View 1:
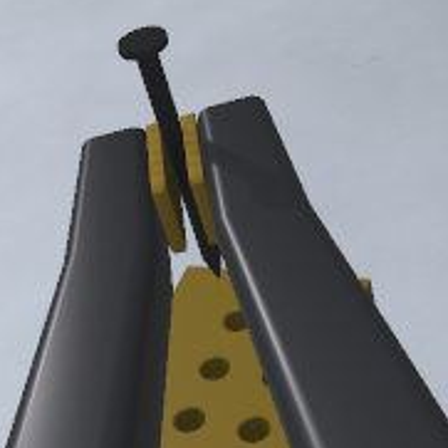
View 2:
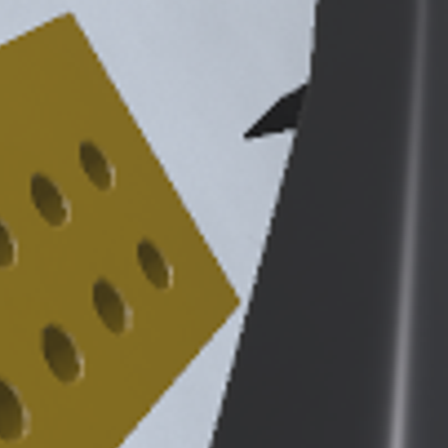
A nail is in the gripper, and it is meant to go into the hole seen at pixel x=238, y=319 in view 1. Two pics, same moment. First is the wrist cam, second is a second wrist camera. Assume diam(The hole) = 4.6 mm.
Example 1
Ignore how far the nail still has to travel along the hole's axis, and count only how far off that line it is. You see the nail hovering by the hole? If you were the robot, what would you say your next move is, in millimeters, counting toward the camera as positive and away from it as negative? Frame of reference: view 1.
-8.0 mm
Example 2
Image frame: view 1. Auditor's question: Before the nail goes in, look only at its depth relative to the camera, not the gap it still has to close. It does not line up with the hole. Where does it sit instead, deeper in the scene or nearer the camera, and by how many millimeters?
Nearer the camera, 8.0 mm
